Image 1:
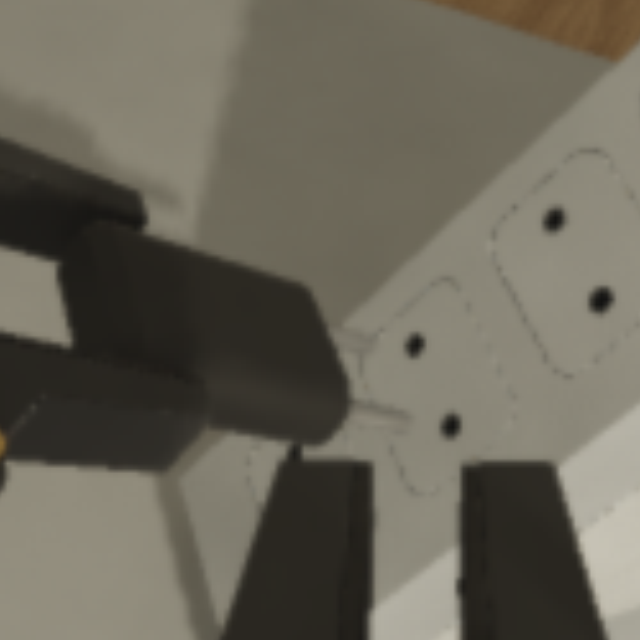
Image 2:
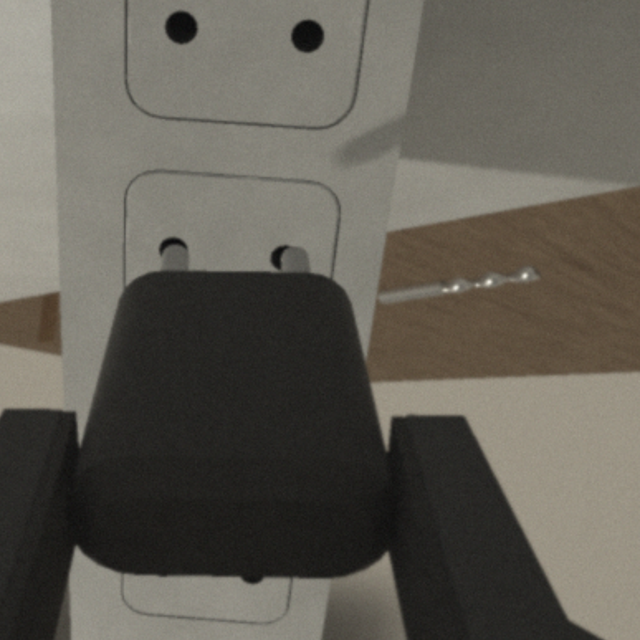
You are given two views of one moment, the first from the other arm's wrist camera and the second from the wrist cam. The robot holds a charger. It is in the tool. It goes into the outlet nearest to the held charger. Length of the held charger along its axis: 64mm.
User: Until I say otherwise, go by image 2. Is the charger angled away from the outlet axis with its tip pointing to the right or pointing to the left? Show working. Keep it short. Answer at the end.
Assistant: Tip at [235, 256]
50 mm back along its center line: [232, 451]
If it were straight, that would be at [219, 461]
The difference has a component of 12.1 px to the right
At about 9.11 px/mm, that's 12.1 / 9.11 = 1.3 mm
Its back end leans asin(1.3 / 50) = 1° that way, so its tip points to the left
Answer: Left
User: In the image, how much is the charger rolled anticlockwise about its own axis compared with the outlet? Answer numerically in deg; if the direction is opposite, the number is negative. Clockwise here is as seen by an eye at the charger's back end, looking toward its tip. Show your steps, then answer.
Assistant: Across its tip, its midline runs from [162, 255] to [308, 257]
Matched to the outlet, that would run from [162, 252] to [307, 261]
So it's rolled about 3° anticlockwise
Answer: 3
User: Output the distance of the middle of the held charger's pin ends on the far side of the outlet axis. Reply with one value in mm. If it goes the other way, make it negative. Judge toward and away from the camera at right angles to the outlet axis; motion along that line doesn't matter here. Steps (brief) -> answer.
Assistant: Image 2: tip at [235, 256], outlet at [229, 254]
Image 1: tip at [387, 384], outlet at [432, 384]
Let g be the gap along the axis, d the offset away from image 2's camera, and s the offset to the right in image 2
s ≈ 1.1 mm
In image 2 it looks 0.3 mm out along the axis: 0.45 g + 0.89 d - 0.01 s = 0.3
In image 1 it looks 8.1 mm out along the axis: 0.67 g - 0.51 d + 0.55 s = 8.1
Solving: g = 8.3 mm, d = -3.8 mm
Answer: -3.8
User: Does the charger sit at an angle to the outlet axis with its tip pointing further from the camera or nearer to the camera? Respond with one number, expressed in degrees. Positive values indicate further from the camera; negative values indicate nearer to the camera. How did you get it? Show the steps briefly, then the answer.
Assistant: If it were straight, the charger would be seen about 27° from end-on
It's seen about 25° from end-on
Its back end leans 27 - 25 = 2° nearer to the camera, so its tip points further from the camera
Answer: 2
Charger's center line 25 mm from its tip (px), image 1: [284, 357]
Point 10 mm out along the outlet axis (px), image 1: [397, 374]
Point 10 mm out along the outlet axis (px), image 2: [226, 282]
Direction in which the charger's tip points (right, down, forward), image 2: [0.02, -0.44, 0.90]
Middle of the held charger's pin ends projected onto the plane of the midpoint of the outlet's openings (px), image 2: [237, 234]
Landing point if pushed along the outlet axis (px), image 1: [416, 391]
